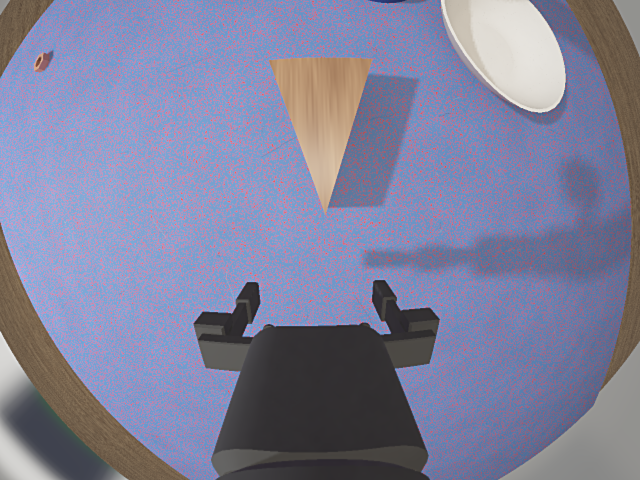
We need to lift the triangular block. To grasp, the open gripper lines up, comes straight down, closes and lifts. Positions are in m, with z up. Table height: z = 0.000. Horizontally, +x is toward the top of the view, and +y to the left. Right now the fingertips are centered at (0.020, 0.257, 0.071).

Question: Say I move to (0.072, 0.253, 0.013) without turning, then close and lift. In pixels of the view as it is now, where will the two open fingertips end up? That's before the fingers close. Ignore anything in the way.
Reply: (276, 198) and (364, 197)

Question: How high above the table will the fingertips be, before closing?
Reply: 0.013 m

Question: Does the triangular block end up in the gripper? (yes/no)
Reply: yes

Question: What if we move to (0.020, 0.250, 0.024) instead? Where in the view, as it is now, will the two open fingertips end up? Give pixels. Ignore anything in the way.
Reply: (280, 267) and (367, 265)

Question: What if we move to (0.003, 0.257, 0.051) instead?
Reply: (267, 303) and (364, 301)

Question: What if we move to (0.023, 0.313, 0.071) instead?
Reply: (177, 284) and (278, 287)

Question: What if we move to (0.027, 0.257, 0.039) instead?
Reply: (267, 266) and (363, 264)

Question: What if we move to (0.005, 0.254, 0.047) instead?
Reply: (272, 298) and (368, 296)

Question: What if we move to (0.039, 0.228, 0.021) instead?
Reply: (309, 242) and (396, 241)

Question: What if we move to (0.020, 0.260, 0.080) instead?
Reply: (252, 300) and (370, 298)

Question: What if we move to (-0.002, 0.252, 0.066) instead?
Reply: (272, 321) and (376, 319)
